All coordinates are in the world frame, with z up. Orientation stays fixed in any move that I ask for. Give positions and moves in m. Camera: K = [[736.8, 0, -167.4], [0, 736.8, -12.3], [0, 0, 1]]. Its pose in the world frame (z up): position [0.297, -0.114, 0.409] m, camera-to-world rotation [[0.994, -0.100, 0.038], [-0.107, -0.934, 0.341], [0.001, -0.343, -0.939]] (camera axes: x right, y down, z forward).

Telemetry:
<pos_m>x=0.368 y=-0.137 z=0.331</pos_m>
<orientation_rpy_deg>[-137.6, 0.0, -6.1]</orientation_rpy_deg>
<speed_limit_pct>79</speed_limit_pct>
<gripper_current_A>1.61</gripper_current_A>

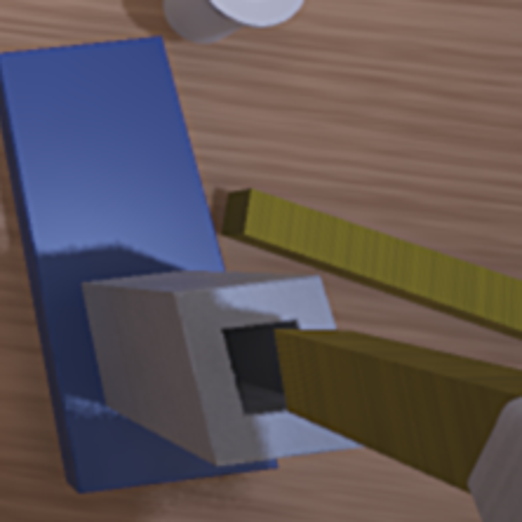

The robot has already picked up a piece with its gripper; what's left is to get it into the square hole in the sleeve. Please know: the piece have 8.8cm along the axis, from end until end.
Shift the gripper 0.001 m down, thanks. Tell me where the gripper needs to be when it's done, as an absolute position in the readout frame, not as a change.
x=0.368 y=-0.137 z=0.330

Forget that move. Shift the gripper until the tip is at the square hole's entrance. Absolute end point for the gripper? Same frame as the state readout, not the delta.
x=0.367 y=-0.138 z=0.320
